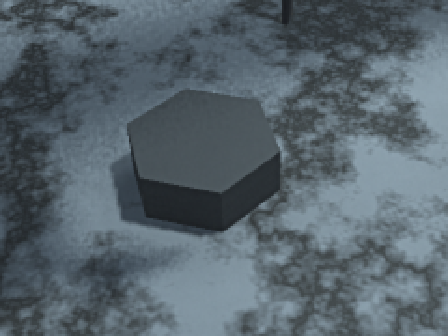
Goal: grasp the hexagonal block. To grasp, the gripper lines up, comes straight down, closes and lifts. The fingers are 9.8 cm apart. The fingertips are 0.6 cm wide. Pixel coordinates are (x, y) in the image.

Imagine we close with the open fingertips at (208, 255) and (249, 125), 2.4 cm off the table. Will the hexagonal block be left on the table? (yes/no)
yes
